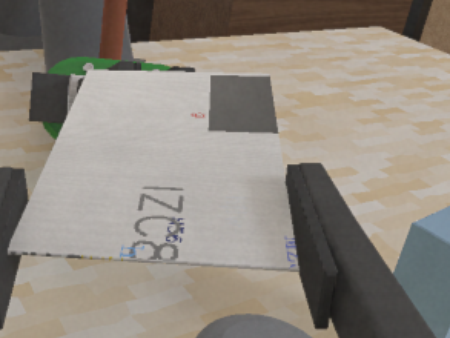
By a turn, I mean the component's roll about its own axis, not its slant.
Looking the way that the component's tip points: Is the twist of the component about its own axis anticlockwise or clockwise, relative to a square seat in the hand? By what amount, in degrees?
0°
